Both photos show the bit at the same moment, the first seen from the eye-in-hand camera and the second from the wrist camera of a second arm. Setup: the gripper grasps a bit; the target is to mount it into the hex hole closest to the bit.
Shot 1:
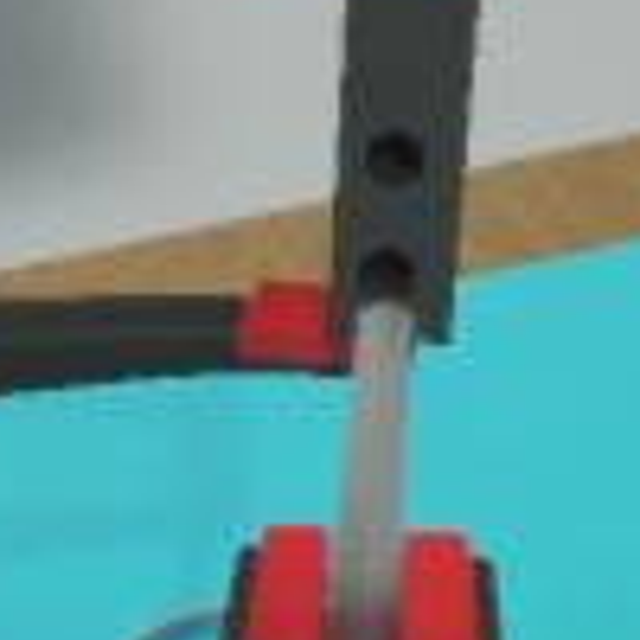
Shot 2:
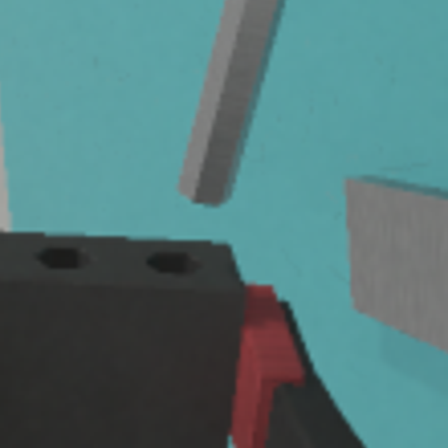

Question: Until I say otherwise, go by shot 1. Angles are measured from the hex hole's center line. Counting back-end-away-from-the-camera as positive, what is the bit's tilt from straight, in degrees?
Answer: 9 degrees

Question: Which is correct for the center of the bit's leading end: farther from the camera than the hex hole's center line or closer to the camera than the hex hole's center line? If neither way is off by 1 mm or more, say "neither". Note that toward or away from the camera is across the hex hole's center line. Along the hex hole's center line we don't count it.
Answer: farther

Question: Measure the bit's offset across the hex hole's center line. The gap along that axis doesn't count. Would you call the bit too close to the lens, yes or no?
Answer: No
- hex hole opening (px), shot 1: [386, 277]
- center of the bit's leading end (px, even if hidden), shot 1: [385, 325]
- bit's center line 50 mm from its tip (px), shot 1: [366, 582]
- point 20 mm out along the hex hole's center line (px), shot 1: [385, 331]
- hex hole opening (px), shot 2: [174, 262]
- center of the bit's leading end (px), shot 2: [202, 197]
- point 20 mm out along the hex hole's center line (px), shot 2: [187, 120]
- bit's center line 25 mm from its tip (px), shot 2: [252, 12]
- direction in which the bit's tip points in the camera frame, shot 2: [-0.19, 0.92, 0.35]
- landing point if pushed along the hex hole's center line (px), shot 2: [196, 263]
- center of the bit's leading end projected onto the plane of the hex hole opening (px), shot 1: [386, 299]

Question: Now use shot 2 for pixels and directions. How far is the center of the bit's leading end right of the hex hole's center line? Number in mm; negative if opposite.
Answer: +2.9

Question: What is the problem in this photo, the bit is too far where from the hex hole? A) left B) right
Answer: B
